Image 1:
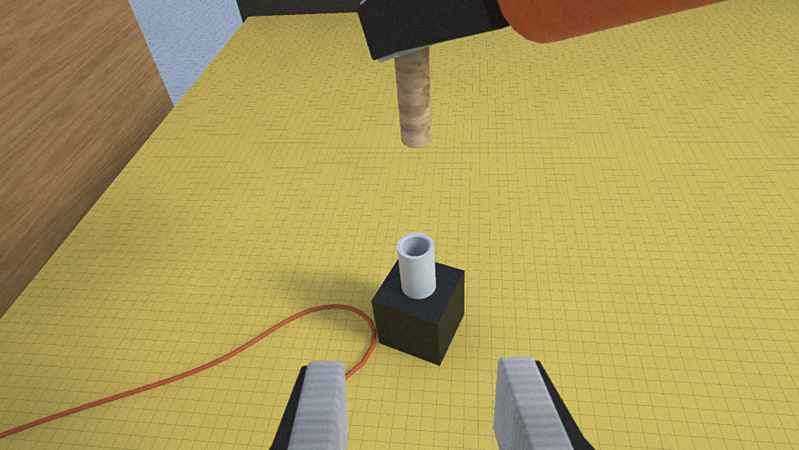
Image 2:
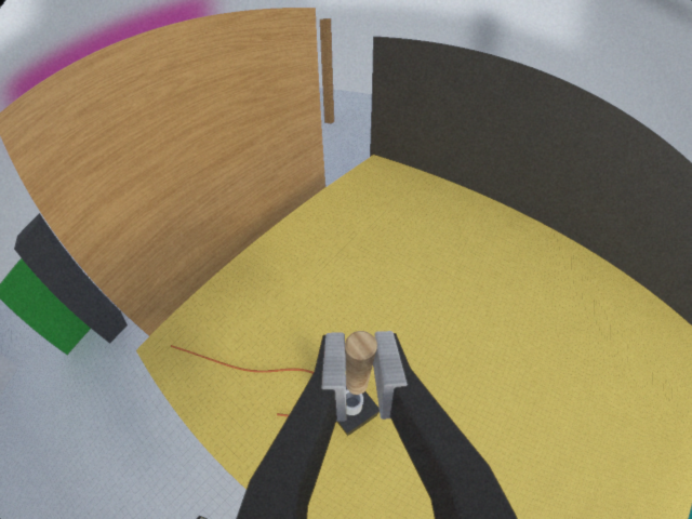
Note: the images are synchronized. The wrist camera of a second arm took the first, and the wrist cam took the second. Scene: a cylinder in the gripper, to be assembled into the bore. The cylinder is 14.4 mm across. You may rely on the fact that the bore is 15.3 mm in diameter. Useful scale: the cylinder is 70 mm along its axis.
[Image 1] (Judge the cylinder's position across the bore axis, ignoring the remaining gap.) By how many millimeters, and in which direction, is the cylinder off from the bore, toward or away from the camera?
3.1 mm toward the camera
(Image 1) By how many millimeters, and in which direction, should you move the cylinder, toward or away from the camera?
3.1 mm away from the camera
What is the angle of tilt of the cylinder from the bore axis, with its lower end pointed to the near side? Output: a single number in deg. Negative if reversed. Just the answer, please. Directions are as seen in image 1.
0
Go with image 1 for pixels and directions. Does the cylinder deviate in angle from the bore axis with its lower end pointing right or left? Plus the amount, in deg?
0 degrees
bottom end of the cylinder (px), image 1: (417, 140)
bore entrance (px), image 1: (415, 245)
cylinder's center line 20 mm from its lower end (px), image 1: (414, 101)
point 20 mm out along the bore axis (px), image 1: (413, 219)
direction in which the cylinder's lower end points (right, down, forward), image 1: [0.07, 0.73, 0.68]
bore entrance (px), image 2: (352, 399)
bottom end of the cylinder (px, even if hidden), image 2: (356, 384)
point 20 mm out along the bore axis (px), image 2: (352, 394)
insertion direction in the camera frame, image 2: [0.01, 0.66, 0.75]
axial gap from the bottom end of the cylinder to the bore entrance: 71.2 mm
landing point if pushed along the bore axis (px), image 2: (355, 404)
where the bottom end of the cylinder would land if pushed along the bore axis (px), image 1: (424, 248)
